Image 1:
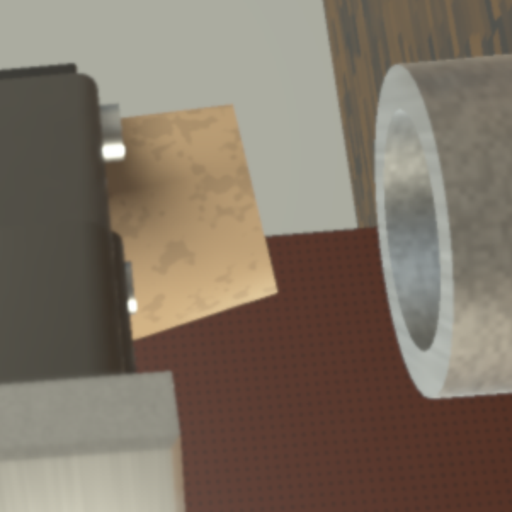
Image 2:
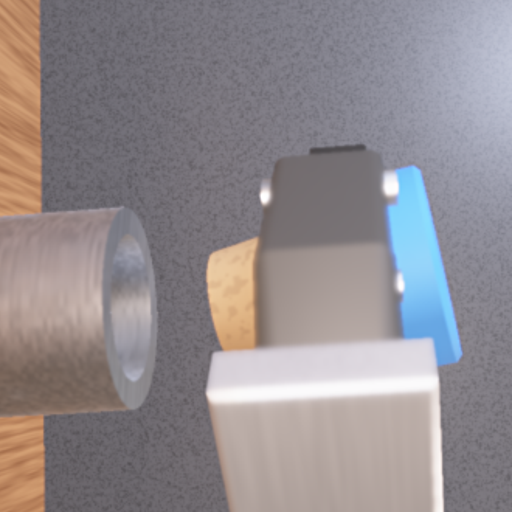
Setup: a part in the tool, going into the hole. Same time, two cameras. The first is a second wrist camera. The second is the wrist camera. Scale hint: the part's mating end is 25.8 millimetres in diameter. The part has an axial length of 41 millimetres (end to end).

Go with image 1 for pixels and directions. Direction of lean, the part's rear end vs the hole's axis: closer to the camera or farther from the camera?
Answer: farther

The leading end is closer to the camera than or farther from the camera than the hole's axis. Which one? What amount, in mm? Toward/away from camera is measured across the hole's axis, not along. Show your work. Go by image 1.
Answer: Image 1: leading end at x=254, y=197, hole at x=409, y=230
Image 2: leading end at x=226, y=308, hole at x=132, y=307
Let g be the gap along the axis, d the offset away from image 1's camera, and s the offset downward in image 1
s ≈ -5.0 mm
In image 1 it looks 16.2 mm out along the axis: 0.98 g + 0.2 d = 16.2
In image 2 it looks 1.4 mm across the axis (down is positive): -0.93 d - 0.37 s = 1.4
Solving: g = 16.4 mm, d = 0.5 mm
Final answer: 0.5 mm farther
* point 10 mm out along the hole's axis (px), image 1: x=318, y=237
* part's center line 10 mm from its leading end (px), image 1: x=166, y=217
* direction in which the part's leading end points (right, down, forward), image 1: [0.96, -0.23, -0.15]
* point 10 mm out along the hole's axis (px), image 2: x=186, y=303
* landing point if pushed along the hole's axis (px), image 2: x=139, y=313
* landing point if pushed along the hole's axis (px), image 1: x=404, y=185

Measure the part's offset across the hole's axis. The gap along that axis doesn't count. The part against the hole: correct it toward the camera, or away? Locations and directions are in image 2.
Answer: toward the camera

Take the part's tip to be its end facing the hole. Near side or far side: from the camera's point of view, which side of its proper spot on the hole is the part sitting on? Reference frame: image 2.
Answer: Far side
